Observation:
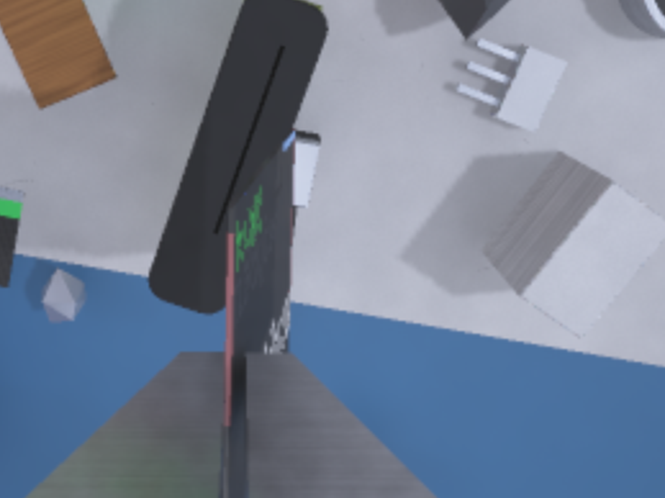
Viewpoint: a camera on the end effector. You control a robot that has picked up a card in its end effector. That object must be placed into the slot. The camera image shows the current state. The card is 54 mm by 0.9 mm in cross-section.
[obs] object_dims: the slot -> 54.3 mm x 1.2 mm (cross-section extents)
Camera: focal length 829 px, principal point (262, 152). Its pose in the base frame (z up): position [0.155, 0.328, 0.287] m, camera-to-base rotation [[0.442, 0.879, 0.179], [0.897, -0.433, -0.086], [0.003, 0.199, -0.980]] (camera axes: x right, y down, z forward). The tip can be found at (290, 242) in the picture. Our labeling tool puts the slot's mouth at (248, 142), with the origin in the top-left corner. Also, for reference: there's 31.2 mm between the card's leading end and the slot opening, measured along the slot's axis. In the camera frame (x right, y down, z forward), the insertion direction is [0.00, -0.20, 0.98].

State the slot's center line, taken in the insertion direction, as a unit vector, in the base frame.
[0.00, 0.00, -1.00]
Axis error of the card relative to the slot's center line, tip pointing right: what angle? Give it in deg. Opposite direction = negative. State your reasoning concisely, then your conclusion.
Tip at (290, 242)
50 mm back along its center line: (262, 313)
If it were straight, that would be at (300, 329)
The difference has a component of 38.1 px left
At about 5.68 px/mm, that's 38.1 / 5.68 = 6.7 mm
Its rear end leans asin(6.7 / 50) = 8° that way, so its tip points right
Answer: +8
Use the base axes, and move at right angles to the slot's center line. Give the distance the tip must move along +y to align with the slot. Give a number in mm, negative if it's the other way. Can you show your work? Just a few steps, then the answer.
Move right ≈ -10.3 mm, along [0.44, 0.90, 0.00]
Move down in the image ≈ -18.1 mm, along [0.90, -0.44, 0.00]
y: -10.3 × 0.9 + -18.1 × -0.44 = -1.3 mm
Answer: -1.3
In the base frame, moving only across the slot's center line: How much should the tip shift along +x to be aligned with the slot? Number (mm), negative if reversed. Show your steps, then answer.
Move right ≈ -10.3 mm, along [0.44, 0.90, 0.00]
Move down in the image ≈ -18.1 mm, along [0.90, -0.44, 0.00]
x: -10.3 × 0.44 + -18.1 × 0.9 = -20.8 mm
Answer: -20.8
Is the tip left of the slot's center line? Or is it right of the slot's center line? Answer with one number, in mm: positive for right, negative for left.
+10.3
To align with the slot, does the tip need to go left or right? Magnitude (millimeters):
left, 10.3 mm
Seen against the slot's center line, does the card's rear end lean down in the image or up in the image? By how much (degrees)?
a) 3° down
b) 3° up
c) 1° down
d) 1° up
b
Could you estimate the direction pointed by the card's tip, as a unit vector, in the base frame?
[0.11, 0.10, -0.99]
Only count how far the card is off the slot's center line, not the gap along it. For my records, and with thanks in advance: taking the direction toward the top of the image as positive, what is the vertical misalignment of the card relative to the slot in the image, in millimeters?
-18.1 mm
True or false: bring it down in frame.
False
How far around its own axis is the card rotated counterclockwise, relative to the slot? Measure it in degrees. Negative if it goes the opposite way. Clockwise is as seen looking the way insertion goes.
+18
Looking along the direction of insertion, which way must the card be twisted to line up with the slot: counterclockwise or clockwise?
clockwise
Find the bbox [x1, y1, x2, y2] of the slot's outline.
[214, 49, 283, 231]
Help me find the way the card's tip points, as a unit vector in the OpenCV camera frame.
[0.13, -0.14, 0.98]
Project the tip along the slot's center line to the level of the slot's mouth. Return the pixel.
(286, 207)
